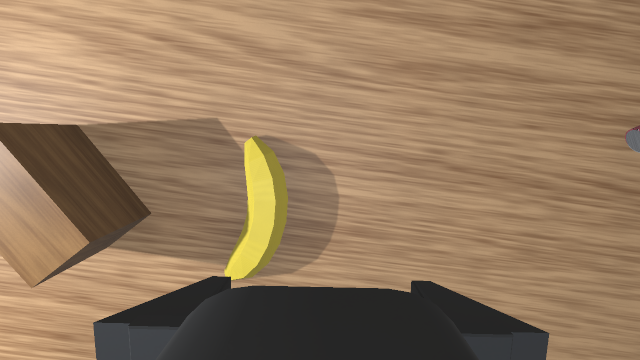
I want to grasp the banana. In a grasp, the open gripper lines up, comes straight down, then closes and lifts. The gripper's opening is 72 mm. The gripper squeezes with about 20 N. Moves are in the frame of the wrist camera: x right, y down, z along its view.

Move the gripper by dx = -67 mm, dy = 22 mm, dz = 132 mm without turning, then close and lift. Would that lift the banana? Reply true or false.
false

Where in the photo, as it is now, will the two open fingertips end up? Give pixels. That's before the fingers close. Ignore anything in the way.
(191, 259) and (281, 261)
